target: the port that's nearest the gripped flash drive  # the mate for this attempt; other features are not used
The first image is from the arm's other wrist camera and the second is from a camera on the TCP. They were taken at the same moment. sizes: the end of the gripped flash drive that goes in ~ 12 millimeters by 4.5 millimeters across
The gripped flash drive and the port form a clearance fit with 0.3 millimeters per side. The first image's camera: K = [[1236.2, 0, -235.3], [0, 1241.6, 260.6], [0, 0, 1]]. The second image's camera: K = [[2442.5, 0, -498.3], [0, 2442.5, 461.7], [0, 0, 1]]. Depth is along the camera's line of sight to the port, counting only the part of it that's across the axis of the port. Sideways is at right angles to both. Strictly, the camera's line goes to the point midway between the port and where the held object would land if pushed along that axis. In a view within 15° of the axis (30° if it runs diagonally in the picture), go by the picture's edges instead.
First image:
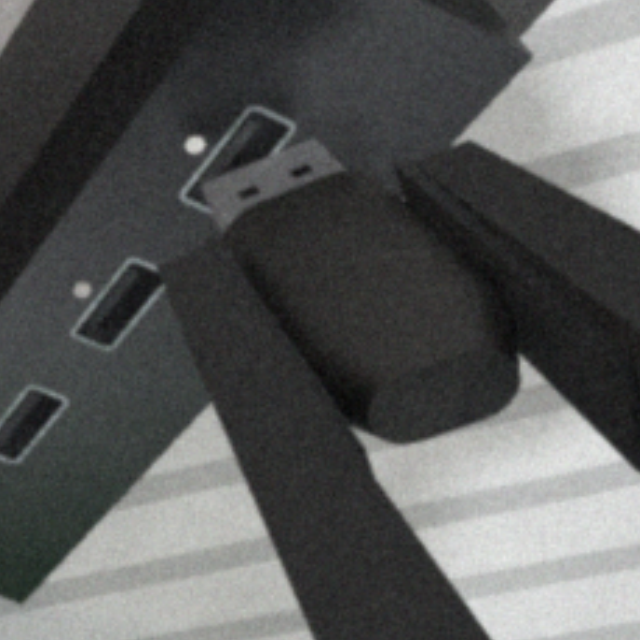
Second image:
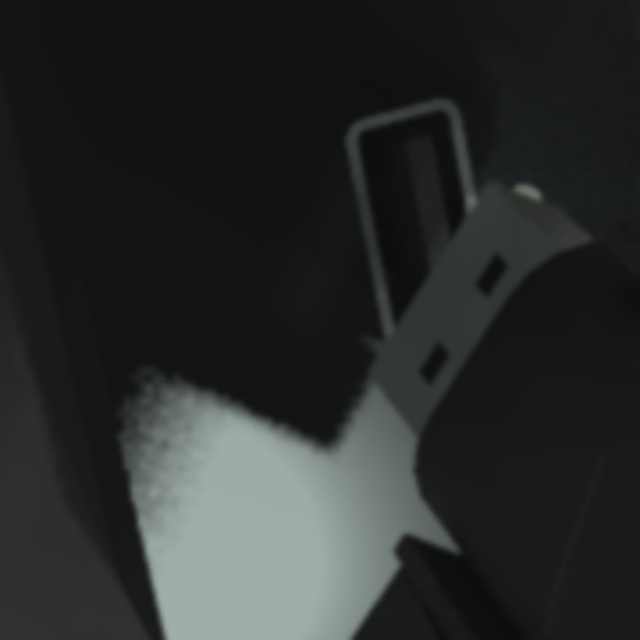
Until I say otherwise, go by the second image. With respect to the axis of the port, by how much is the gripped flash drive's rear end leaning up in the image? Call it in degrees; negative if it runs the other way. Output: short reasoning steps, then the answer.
Tip at (461, 292)
20 mm back along its center line: (614, 461)
If it were straight, that would be at (602, 390)
The difference has a component of 74.0 px down in the image
At about 21.45 px/mm, that's 74.0 / 21.45 = 3.4 mm
Its rear end leans asin(3.4 / 20) = 10° that way, so its tip points up in the image
=> -10
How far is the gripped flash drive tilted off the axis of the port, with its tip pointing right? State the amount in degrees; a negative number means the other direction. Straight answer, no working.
-3
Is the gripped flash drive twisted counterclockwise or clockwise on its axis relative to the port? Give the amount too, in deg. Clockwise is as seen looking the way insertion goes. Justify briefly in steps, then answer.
Across its tip, its midline runs from (400, 387) to (525, 193)
Matched to the port, that would run from (475, 391) to (448, 189)
So it's rolled about 39° clockwise
=> 39° clockwise
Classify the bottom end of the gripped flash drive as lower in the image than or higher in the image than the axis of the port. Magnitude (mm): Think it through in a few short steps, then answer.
Tip at (461, 292), port at (422, 228)
Gap along the axis ≈ 6.2 mm
Pushed straight in, it lands at (426, 267)
Its miss has a component of 39.3 px down in the image
Scale that way ≈ 17.94 px/mm
Offset = 39.3 / 17.94 = 2.2 mm
=> 2.2 mm lower
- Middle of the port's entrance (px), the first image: (236, 162)
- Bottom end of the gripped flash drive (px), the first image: (262, 178)
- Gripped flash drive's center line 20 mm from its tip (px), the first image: (335, 266)
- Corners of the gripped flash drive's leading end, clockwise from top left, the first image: (200, 183), (314, 136), (325, 173), (213, 218)
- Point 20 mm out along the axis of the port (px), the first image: (277, 272)
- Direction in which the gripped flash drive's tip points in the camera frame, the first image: [0.03, -0.45, 0.89]
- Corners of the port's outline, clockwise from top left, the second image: (354, 131), (447, 106), (488, 323), (397, 347)
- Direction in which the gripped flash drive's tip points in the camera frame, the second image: [0.01, -0.45, 0.89]
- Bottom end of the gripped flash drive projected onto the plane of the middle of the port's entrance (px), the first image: (250, 147)
